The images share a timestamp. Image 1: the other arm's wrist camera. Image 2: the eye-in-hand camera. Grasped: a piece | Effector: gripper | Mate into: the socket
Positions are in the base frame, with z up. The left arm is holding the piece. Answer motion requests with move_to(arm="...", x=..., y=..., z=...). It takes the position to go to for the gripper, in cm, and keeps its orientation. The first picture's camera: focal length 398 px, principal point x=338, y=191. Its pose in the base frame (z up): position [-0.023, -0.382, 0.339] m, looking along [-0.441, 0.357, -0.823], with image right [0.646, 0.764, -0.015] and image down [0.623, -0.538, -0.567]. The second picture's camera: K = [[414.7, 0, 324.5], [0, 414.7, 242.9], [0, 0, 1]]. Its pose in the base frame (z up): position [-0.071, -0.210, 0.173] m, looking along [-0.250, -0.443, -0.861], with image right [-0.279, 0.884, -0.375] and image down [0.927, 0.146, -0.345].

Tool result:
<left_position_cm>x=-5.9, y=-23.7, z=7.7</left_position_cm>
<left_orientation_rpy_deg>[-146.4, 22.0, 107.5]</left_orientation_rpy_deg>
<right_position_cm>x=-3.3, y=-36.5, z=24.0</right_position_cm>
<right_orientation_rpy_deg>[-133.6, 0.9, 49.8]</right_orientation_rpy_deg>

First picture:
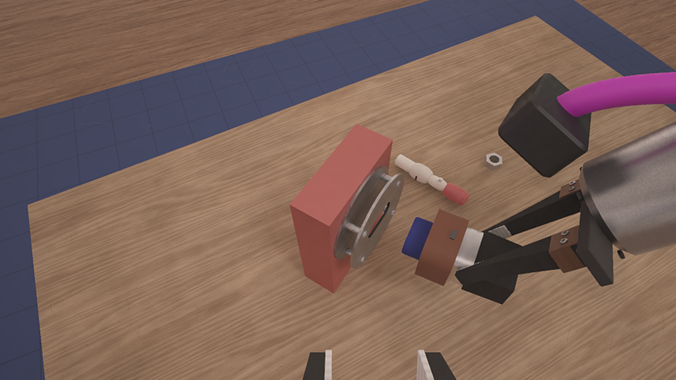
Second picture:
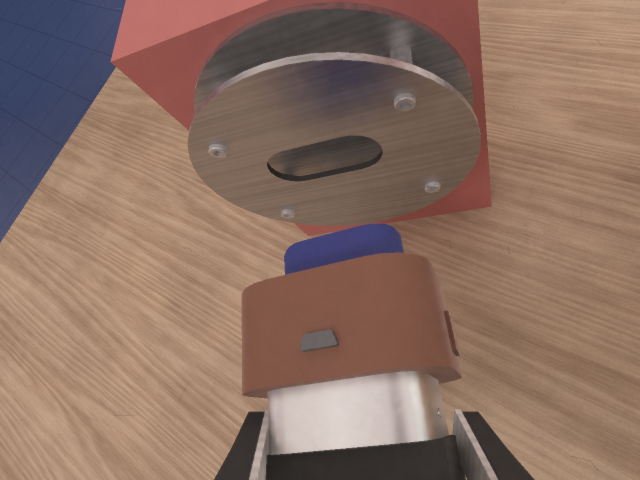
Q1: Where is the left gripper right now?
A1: x=-5.9, y=-23.7, z=7.7
